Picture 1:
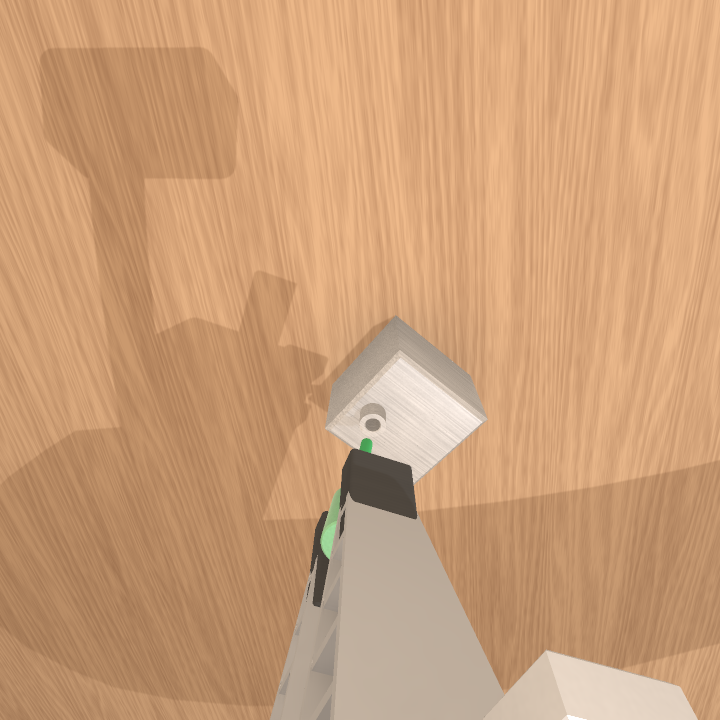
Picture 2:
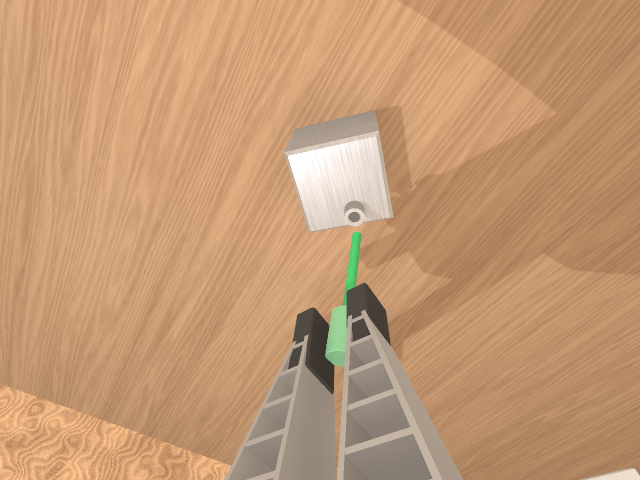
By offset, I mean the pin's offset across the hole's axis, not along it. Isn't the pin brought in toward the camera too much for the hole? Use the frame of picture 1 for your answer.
Yes
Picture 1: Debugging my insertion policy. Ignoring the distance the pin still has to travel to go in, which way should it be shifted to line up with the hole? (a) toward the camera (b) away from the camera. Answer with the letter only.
b
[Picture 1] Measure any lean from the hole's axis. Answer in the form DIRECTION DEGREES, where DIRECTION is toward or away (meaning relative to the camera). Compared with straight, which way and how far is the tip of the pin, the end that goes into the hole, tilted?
away 13
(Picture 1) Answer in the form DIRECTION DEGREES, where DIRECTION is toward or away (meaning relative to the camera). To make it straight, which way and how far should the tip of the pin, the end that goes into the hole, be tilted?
toward 13
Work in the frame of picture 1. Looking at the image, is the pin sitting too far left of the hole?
Yes
